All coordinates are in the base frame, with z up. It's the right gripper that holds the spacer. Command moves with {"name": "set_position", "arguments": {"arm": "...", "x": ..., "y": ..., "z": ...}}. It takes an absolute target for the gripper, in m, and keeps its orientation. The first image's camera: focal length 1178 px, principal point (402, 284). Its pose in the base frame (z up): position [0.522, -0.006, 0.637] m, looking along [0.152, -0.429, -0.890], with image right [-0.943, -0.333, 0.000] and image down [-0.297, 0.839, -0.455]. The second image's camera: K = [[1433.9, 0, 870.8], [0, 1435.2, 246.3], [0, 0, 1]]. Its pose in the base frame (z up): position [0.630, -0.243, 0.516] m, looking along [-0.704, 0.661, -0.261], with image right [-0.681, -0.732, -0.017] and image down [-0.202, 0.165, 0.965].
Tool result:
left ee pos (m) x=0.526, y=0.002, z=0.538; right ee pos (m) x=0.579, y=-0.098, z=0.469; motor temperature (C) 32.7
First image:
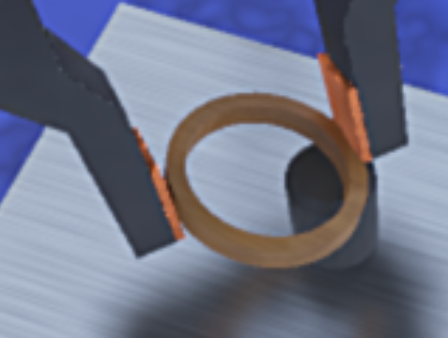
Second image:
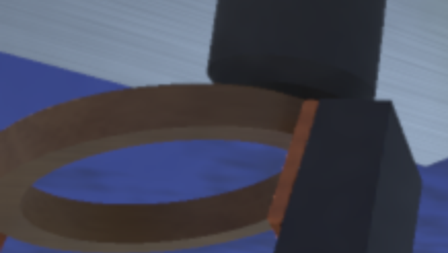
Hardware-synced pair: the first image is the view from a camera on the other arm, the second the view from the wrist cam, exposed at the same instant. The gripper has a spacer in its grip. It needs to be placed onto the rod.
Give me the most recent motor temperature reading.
32.7 C
